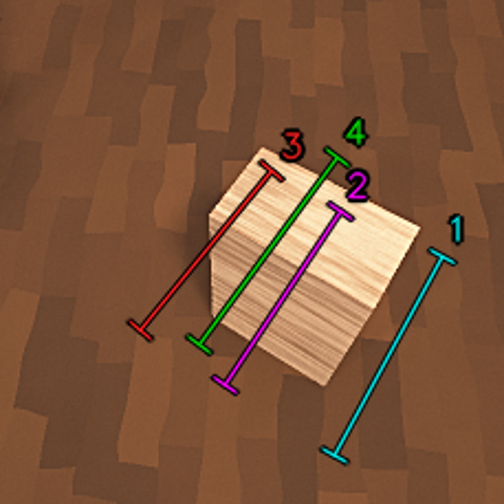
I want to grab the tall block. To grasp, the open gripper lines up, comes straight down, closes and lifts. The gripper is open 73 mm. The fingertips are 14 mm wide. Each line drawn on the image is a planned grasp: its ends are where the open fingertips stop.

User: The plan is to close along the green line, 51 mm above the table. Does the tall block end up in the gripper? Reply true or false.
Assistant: true
